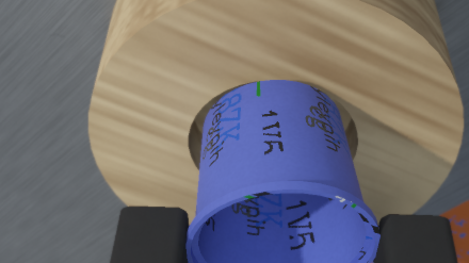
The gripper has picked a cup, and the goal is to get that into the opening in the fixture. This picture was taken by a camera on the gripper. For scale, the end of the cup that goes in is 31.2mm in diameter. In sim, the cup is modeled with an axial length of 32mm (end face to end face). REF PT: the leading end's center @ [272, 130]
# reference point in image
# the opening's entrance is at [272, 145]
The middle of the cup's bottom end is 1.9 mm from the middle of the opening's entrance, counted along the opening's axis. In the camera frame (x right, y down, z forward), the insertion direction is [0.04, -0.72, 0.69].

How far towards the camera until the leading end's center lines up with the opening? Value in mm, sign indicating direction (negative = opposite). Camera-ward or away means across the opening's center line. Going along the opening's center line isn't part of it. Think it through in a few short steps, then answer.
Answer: Leading end at [272, 130], opening at [272, 145]
Gap along the axis ≈ 1.9 mm
Pushed straight in, it lands at [272, 125]
Its miss has a component of 20.7 px closer to the camera
Scale that way ≈ 3.13 px/mm
Offset = 20.7 / 3.13 = 6.6 mm
Answer: -6.6

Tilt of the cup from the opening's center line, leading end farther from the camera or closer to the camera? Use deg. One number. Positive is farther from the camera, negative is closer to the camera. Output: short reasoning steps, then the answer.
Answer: If it were straight, the cup would be seen about 43° from end-on
It's seen about 47° from end-on
Its back end leans 47 - 43 = 4° farther from the camera, so its leading end points closer to the camera
Answer: -4
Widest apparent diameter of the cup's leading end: 138 px
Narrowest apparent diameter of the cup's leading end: 94 px
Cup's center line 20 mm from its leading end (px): [278, 200]
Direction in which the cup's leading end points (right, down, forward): [-0.02, -0.76, 0.65]
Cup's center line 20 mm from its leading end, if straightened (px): [272, 197]
